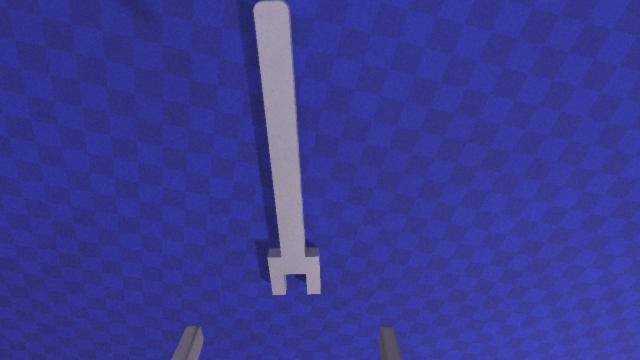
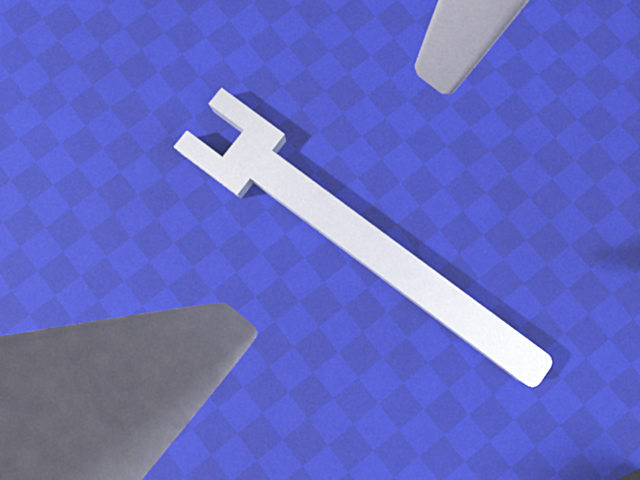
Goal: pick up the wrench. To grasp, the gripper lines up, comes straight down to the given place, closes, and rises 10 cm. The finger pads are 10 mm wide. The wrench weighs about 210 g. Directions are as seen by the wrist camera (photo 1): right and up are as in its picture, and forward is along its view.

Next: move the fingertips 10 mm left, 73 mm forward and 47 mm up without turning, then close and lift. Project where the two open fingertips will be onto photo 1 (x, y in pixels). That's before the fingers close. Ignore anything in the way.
[228, 193] and [340, 194]

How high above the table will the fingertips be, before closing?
6 mm

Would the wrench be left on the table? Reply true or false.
false

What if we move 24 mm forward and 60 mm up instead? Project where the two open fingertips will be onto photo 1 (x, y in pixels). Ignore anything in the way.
[221, 169] and [369, 169]

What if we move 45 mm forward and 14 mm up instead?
[233, 263] and [363, 264]

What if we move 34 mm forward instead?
[227, 299] and [366, 300]

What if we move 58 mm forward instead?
[239, 283] and [360, 284]
